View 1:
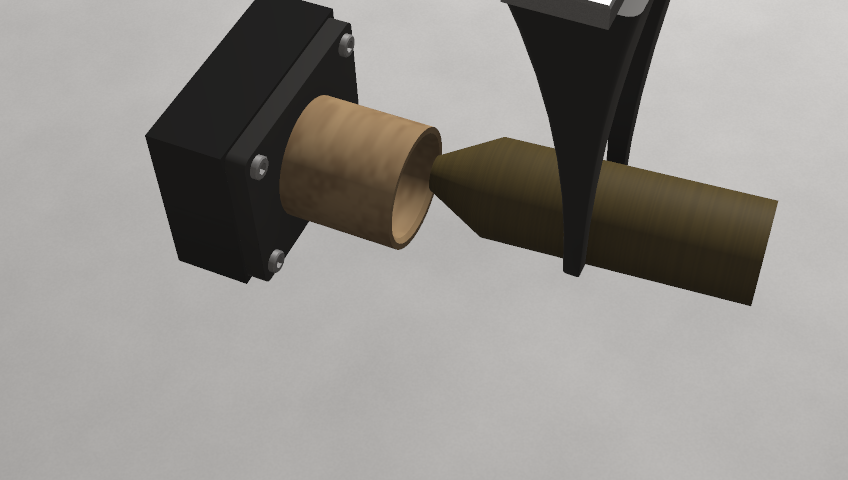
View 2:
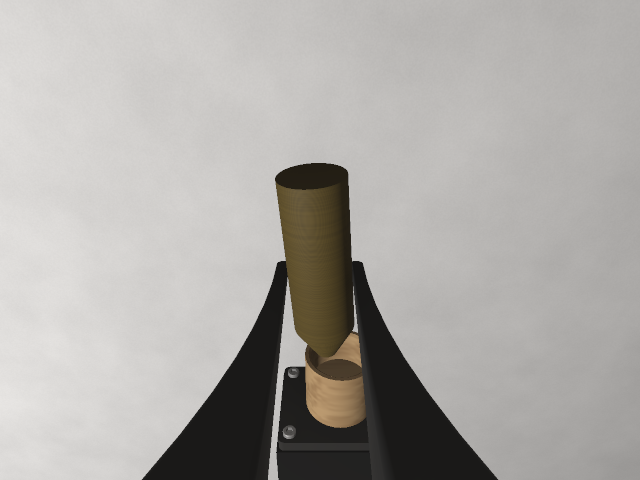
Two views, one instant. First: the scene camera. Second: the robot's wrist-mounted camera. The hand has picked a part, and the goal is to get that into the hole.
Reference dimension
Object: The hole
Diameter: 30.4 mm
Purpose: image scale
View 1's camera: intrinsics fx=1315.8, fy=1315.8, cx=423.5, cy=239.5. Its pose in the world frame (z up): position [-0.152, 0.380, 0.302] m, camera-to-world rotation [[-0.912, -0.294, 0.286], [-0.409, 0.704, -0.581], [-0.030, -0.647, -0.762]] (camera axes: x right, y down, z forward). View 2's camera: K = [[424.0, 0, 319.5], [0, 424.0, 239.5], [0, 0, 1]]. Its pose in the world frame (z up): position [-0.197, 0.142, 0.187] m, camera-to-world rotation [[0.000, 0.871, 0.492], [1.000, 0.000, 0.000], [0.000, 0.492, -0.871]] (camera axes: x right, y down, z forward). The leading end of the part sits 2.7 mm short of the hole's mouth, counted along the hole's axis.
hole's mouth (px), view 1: (416, 188)
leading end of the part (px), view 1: (435, 173)
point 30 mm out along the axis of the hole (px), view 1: (514, 219)
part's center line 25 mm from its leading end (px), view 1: (518, 193)
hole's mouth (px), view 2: (340, 353)
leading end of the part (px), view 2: (326, 350)
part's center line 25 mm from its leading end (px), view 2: (323, 311)
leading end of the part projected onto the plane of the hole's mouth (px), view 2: (326, 353)
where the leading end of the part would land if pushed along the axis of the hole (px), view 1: (426, 170)

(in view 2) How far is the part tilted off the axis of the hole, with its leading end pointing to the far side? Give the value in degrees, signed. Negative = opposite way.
0

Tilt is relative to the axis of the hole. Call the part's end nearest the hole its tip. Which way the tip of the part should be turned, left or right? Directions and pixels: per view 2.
It should be turned to the left.

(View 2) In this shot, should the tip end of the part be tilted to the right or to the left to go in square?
It should be tilted to the left.

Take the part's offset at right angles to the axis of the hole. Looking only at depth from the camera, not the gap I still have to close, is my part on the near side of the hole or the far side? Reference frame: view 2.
It's on the near side.

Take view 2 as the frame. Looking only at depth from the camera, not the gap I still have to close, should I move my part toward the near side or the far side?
Toward the far side.

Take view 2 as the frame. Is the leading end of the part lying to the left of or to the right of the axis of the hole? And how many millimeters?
left, 7 mm

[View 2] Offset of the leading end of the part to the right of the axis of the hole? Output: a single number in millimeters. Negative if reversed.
-7

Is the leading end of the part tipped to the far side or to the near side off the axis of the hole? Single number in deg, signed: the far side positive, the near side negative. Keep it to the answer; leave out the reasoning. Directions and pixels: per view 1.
-3

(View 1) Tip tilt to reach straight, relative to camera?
3° away from the camera.

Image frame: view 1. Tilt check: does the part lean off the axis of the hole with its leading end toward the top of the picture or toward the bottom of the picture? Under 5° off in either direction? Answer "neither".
neither

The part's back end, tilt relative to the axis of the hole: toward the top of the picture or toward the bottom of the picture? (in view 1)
up
